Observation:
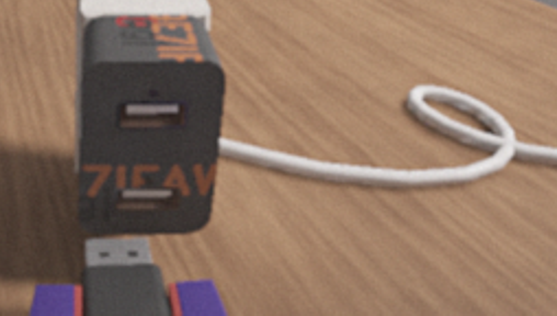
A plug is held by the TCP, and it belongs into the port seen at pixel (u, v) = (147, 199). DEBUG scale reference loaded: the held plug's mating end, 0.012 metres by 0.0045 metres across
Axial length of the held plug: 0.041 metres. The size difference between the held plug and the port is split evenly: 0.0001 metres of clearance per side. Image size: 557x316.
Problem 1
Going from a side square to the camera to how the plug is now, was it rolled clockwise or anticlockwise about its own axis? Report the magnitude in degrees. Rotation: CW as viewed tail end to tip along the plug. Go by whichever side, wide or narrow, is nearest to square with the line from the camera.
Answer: Clockwise, 6°
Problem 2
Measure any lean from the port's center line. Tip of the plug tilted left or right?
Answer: Left
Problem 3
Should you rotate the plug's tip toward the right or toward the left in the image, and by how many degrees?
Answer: Toward the right, 3°
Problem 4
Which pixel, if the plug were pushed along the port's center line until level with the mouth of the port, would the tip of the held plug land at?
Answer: (115, 221)
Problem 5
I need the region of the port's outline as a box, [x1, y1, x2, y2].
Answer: [116, 189, 178, 208]
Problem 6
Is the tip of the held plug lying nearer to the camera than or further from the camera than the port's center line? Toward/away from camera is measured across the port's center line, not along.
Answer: Further
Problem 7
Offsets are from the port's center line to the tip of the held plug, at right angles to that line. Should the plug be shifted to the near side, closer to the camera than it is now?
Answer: Yes
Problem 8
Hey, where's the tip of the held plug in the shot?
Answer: (116, 247)
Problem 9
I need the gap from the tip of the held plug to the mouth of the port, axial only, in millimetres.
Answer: 8.7 mm
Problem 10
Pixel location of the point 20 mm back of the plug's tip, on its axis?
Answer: (123, 308)
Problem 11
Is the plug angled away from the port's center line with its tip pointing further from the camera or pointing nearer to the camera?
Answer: Further
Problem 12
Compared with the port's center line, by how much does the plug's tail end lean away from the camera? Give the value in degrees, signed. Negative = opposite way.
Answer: -6
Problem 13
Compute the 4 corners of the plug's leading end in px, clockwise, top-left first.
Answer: (85, 239), (147, 237), (146, 254), (85, 256)
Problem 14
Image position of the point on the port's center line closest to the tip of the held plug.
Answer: (149, 224)
